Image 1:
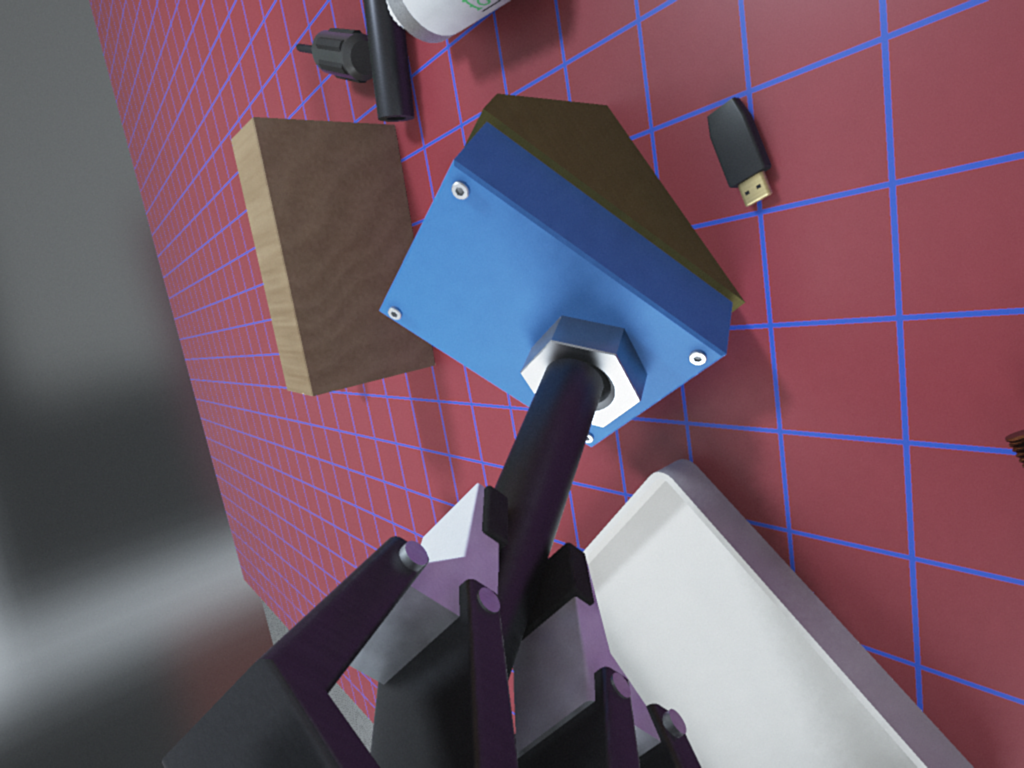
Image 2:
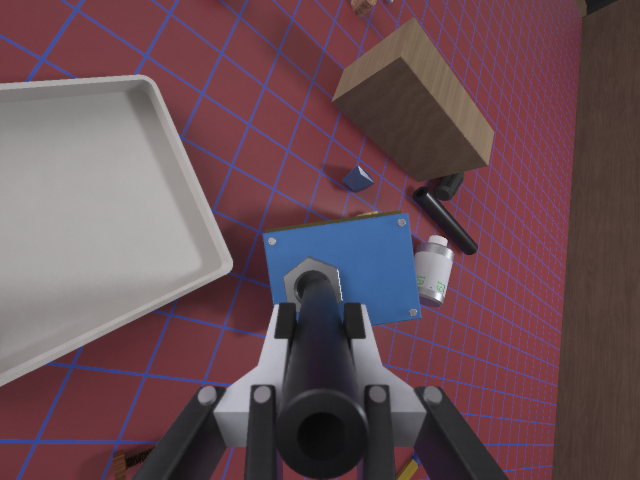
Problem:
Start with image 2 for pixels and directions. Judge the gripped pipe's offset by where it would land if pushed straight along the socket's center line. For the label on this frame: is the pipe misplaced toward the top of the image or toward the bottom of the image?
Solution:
Bottom
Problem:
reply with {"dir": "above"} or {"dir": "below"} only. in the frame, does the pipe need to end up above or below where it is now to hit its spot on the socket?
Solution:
{"dir": "above"}
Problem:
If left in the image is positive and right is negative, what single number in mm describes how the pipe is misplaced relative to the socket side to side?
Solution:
-4 mm
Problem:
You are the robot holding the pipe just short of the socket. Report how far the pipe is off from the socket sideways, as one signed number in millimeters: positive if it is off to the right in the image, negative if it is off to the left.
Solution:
+4 mm
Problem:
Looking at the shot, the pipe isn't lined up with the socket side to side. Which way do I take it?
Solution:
Left
